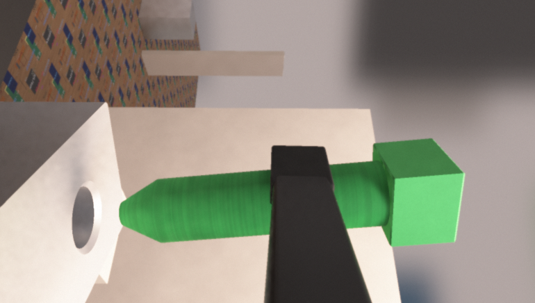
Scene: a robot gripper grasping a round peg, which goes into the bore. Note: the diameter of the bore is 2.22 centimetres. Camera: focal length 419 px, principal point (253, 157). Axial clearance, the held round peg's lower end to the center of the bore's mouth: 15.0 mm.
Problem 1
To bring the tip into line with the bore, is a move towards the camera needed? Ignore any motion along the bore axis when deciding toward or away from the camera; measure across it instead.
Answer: no

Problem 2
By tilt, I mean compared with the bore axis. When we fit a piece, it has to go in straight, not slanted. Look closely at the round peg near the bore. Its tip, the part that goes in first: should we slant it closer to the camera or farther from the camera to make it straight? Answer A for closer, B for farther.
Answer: A

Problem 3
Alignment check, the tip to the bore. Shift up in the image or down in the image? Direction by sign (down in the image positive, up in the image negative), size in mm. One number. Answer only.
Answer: 1.4

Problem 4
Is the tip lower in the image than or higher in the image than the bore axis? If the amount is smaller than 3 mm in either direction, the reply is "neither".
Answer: neither

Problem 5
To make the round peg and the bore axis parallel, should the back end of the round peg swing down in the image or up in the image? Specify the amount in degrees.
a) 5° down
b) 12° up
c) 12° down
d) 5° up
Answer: a

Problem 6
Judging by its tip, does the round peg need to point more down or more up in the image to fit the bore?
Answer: up
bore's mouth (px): (87, 217)
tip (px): (123, 213)
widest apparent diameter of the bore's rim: 62 px
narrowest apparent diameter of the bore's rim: 25 px
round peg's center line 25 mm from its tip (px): (195, 207)
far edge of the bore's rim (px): (99, 217)
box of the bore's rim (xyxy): [74, 186, 99, 248]
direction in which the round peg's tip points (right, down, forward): [-0.99, 0.09, 0.05]
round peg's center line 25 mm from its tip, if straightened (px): (196, 214)
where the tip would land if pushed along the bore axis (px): (79, 213)
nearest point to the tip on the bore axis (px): (129, 217)
